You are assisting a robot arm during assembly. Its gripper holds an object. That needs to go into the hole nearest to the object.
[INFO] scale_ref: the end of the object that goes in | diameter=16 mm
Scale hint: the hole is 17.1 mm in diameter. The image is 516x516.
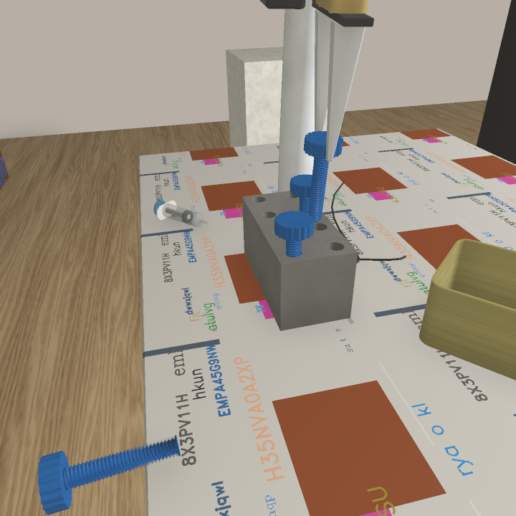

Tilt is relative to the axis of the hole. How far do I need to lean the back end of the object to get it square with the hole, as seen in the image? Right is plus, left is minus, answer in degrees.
-3°

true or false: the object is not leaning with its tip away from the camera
false

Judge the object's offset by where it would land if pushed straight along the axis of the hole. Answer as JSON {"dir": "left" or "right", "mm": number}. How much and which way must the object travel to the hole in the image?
{"dir": "right", "mm": 6.1}

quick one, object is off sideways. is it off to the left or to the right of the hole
to the left
